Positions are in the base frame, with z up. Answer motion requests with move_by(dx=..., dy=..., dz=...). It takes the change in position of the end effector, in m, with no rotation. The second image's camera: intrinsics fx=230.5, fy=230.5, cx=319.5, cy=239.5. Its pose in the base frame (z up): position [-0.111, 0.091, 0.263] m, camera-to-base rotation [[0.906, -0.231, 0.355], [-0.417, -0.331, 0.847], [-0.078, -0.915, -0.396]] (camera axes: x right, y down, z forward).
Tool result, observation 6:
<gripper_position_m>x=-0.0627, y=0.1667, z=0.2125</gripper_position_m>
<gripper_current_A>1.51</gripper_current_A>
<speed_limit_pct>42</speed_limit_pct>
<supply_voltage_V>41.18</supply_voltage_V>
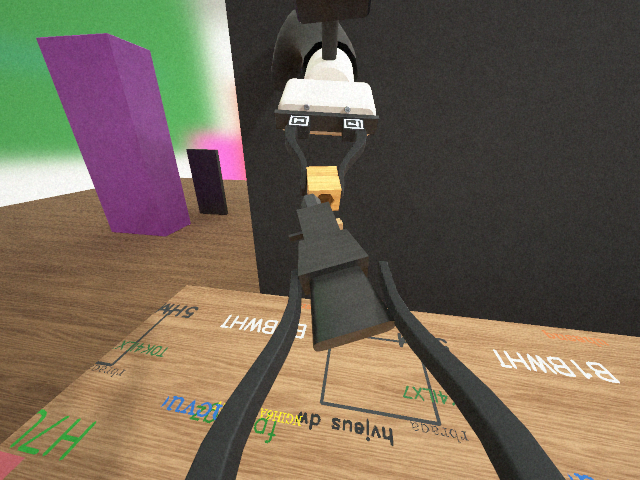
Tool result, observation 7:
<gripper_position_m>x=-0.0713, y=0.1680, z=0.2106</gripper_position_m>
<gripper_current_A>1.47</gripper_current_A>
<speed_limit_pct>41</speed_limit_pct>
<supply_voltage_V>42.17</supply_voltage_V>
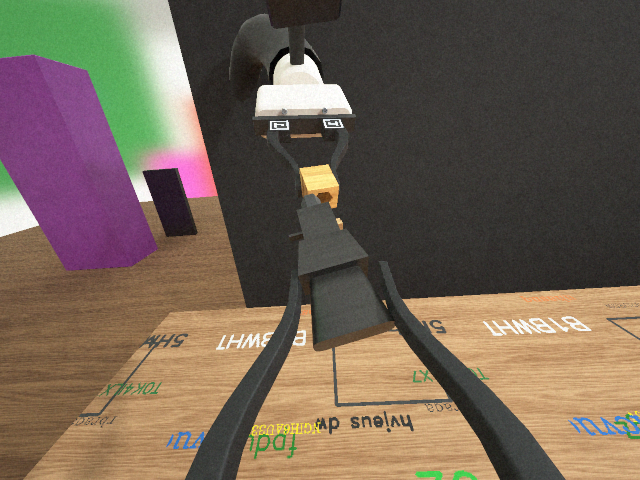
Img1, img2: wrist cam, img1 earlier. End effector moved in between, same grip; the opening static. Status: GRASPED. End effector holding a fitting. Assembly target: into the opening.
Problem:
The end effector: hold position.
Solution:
move_by(dx=0.0000, dy=0.0000, dz=0.0000)
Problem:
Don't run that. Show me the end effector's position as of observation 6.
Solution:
x=-0.0627, y=0.1667, z=0.2125
